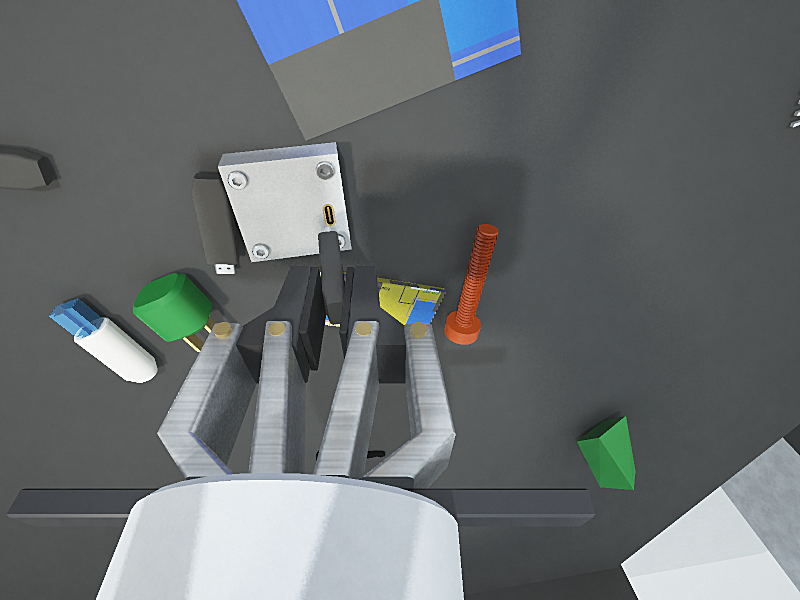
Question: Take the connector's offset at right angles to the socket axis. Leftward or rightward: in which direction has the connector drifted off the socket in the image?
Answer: Leftward
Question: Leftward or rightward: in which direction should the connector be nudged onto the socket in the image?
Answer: Rightward
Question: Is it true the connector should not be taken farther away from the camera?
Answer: Yes
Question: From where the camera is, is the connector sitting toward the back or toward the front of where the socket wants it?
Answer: back
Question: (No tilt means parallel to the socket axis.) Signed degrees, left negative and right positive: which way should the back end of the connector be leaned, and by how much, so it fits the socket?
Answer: -2°
